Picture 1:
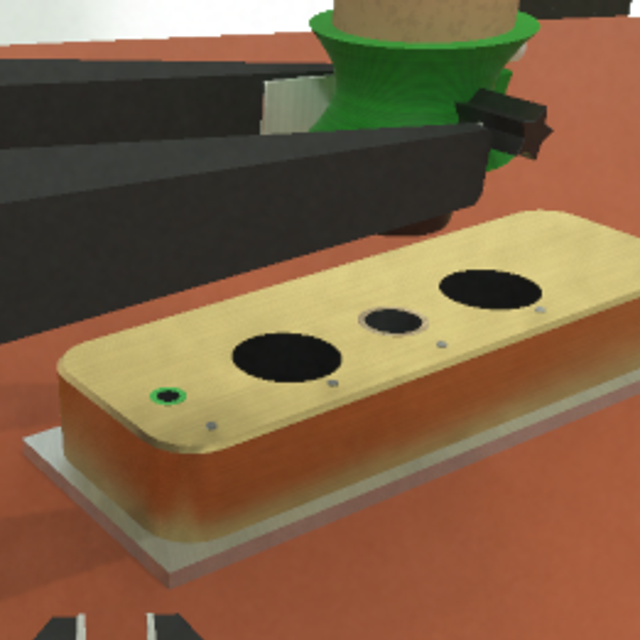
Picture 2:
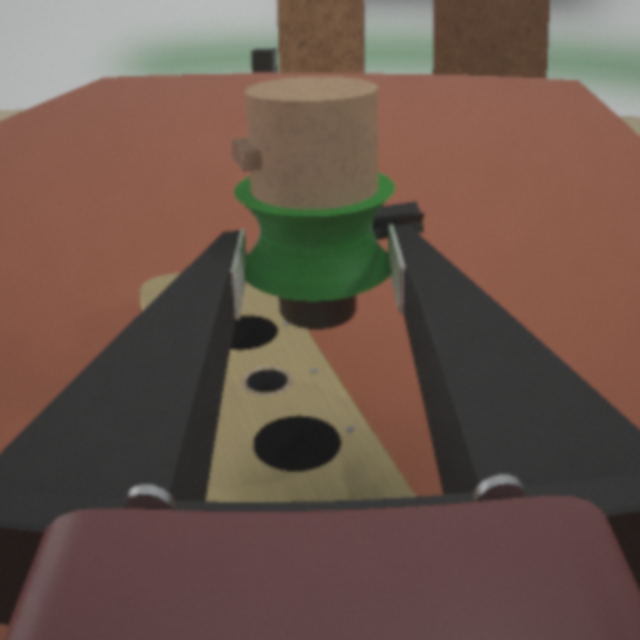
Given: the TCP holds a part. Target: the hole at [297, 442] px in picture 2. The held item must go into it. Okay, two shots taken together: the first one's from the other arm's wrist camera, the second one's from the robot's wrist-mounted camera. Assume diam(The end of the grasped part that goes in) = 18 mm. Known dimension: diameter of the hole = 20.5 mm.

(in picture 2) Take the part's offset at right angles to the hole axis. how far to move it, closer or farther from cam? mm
closer, 15.5 mm

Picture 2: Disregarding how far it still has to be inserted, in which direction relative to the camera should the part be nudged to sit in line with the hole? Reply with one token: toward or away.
toward

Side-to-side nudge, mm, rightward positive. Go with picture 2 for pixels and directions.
-6.1 mm

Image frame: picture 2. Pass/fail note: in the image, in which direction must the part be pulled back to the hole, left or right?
Left

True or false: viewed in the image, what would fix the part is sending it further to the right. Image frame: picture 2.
False
